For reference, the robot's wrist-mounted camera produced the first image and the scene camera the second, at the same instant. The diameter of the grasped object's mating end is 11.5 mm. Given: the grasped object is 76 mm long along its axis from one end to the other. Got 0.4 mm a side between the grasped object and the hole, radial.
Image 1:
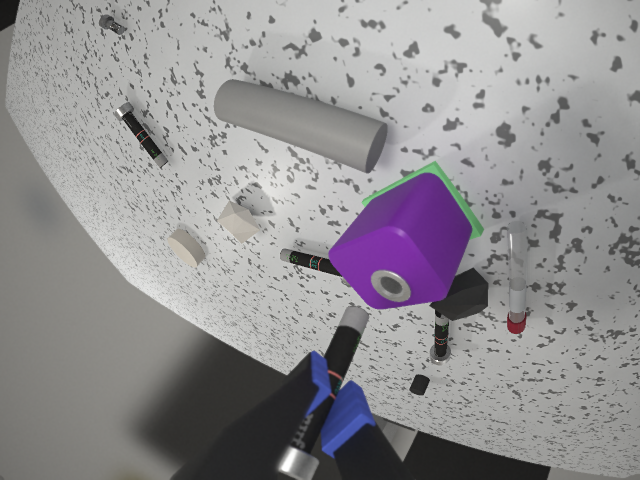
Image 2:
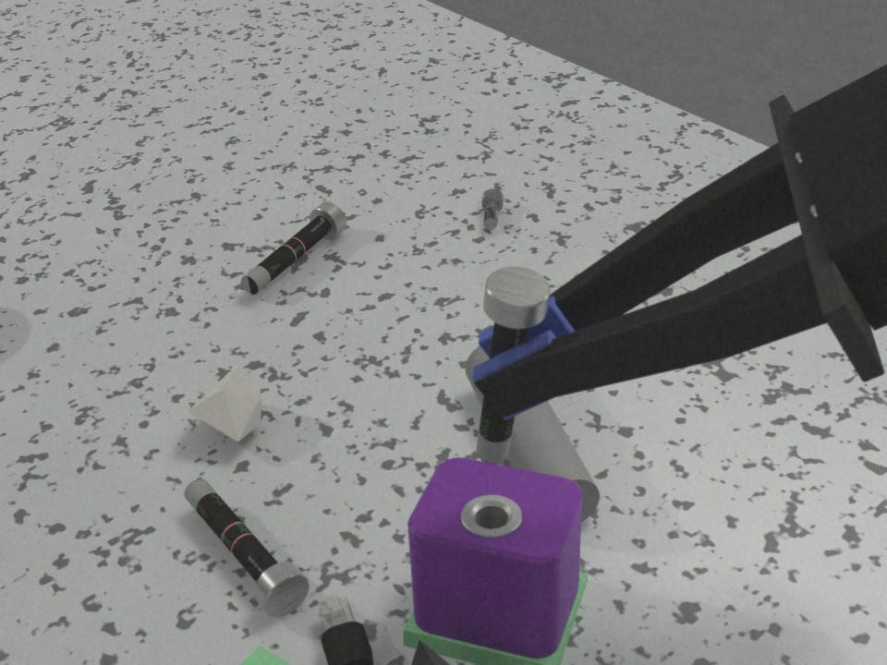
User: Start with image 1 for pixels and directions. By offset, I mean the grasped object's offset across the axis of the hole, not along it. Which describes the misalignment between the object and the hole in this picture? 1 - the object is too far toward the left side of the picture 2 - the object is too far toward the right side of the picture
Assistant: 1

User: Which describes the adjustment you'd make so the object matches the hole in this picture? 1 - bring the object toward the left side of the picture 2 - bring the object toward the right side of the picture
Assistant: 2

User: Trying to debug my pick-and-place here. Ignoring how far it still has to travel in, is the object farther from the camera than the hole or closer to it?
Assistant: Closer

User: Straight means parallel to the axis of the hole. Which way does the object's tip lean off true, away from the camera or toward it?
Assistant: Away

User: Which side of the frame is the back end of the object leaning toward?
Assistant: Right

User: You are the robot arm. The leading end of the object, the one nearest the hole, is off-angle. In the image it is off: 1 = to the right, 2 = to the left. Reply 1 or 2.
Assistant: 2

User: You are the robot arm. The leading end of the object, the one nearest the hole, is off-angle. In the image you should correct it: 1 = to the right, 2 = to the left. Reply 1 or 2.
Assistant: 1
